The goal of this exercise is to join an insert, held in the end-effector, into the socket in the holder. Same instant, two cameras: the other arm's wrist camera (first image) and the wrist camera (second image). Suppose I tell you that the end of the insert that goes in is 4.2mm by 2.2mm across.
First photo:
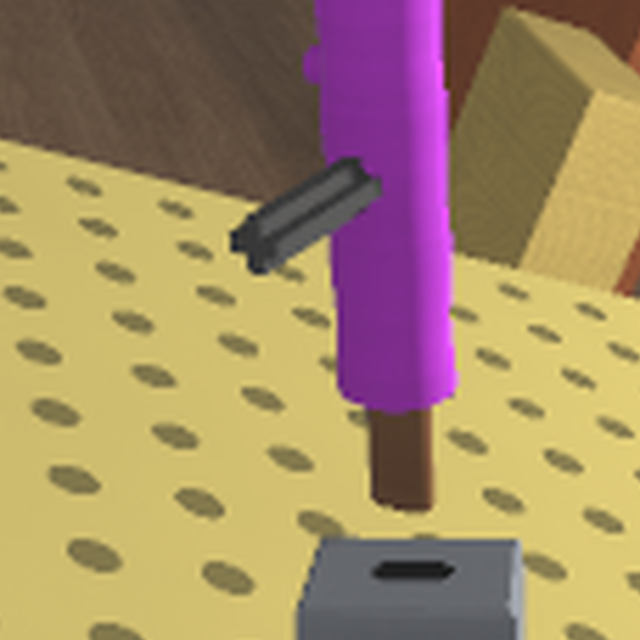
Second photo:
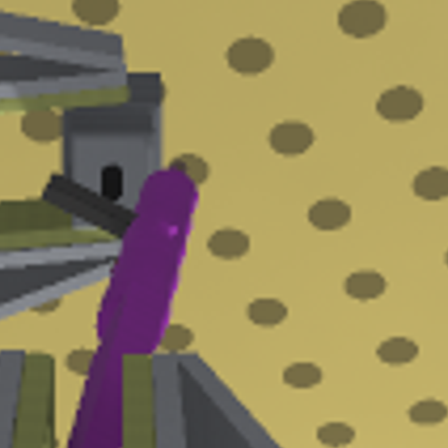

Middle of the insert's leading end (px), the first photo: [403, 502]
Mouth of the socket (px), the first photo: [412, 571]
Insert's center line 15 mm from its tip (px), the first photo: [391, 276]
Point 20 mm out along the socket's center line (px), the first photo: [401, 234]
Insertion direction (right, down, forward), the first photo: [0.04, 0.95, 0.31]
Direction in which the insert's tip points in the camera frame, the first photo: [0.05, 0.90, 0.43]
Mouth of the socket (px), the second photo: [112, 182]
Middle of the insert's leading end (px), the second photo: [175, 175]
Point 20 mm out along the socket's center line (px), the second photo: [111, 240]
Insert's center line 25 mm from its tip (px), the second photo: [153, 249]
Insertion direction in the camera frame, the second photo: [0.07, -0.25, 0.97]
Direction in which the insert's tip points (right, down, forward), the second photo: [0.20, -0.25, 0.95]
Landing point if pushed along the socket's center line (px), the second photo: [175, 172]
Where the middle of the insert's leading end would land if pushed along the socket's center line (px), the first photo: [403, 517]
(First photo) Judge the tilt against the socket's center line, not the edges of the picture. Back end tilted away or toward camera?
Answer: toward
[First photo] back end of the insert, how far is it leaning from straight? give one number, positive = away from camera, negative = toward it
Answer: -7°
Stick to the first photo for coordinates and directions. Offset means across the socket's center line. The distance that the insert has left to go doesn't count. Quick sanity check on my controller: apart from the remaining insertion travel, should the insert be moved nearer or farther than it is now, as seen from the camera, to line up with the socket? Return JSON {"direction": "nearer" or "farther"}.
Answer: {"direction": "nearer"}
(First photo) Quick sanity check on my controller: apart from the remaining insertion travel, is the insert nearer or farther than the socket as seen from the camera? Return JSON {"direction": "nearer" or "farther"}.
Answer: {"direction": "farther"}
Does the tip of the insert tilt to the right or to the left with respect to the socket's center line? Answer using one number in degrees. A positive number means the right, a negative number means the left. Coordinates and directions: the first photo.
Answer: 1
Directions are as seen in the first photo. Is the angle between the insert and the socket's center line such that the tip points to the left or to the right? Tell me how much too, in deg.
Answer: 1° right
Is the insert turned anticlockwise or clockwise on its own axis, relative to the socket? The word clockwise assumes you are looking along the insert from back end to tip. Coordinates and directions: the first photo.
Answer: Clockwise
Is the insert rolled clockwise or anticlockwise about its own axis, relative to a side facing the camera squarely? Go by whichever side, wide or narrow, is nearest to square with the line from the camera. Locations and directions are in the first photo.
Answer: Clockwise
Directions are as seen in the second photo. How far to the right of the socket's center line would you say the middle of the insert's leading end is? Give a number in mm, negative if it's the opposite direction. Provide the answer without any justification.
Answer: 7.8
